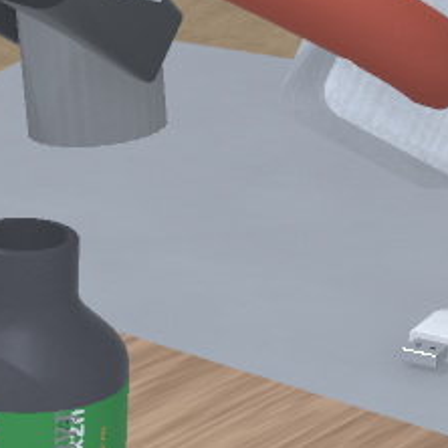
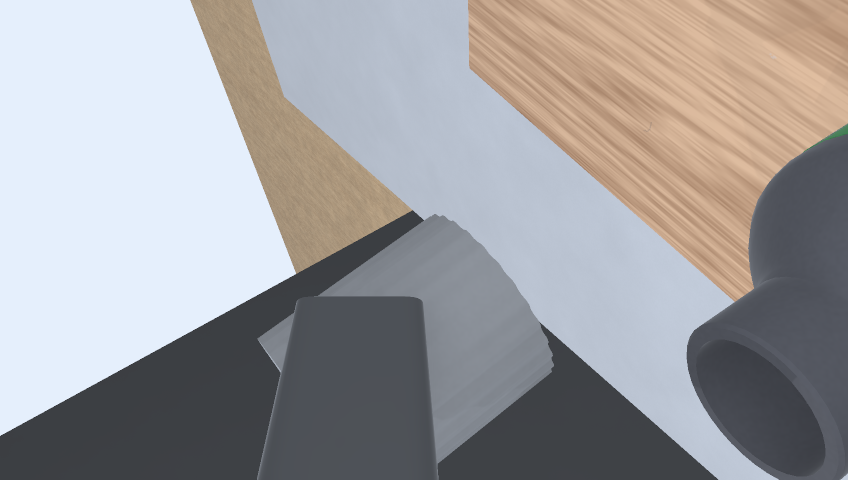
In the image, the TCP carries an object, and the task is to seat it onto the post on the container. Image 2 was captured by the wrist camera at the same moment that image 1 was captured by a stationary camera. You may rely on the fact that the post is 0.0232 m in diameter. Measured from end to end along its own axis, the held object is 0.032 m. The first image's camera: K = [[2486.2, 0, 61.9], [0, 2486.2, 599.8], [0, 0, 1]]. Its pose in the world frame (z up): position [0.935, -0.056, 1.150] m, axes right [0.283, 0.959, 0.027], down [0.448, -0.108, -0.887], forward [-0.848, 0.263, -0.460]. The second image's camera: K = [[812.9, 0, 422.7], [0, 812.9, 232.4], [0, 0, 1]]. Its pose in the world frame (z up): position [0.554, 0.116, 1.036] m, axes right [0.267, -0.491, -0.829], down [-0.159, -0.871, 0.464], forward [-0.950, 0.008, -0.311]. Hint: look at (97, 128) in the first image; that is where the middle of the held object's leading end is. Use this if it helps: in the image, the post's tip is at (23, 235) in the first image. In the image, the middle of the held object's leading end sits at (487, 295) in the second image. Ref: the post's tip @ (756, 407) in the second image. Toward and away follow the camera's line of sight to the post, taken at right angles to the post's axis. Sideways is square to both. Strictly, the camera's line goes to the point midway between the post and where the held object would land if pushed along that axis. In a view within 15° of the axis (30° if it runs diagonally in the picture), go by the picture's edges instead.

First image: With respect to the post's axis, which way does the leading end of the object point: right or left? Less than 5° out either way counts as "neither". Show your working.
Leading end at (97, 128)
10 mm back along its center line: (93, 82)
If it were straight, that would be at (99, 82)
The difference has a component of 5.6 px left
At about 4.66 px/mm, that's 5.6 / 4.66 = 1.2 mm
Its back end leans asin(1.2 / 10) = 7° that way, so its leading end points right
Final answer: right
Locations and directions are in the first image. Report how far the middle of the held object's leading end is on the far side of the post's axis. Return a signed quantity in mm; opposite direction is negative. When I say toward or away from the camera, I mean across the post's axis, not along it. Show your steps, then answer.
The first image: leading end at (97, 128), post at (23, 235)
The second image: leading end at (487, 295), post at (756, 407)
Let g be the gap along the axis, d the offset away from the first image's camera, and s the offset to the right in the first image
s ≈ 15.0 mm
In the first image it looks 23.2 mm out along the axis: 0.95 g + 0.33 d - 0.01 s = 23.2
In the second image it looks -35.8 mm across the axis (down is positive): -0.65 d - 0.76 s = -35.8
Solving: g = 11.5 mm, d = 37.5 mm
Final answer: 37.5
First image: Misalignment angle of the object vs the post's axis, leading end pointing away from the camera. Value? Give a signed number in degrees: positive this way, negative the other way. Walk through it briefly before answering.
Leading end at (97, 128)
10 mm back along its center line: (93, 82)
If it were straight, that would be at (99, 82)
The difference has a component of 0.5 px away from the camera
At about 1.28 px/mm, that's 0.5 / 1.28 = 0.4 mm
Its back end leans asin(0.4 / 10) = 2° that way, so its leading end points towards the camera
Final answer: -2
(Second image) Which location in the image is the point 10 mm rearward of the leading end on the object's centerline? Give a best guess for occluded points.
(436, 333)
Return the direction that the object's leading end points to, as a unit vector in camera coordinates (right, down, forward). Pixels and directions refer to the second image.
[0.79, -0.56, 0.24]
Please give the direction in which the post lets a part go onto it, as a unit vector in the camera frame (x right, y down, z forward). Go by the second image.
[0.83, -0.46, 0.31]
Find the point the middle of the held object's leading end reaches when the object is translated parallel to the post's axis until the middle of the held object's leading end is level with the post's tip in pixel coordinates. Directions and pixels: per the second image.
(546, 259)
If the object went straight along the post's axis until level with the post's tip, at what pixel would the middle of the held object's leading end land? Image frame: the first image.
(95, 180)
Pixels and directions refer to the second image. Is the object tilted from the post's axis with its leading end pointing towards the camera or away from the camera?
towards
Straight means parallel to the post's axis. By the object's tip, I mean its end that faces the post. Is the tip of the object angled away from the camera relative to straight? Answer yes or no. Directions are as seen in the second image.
no
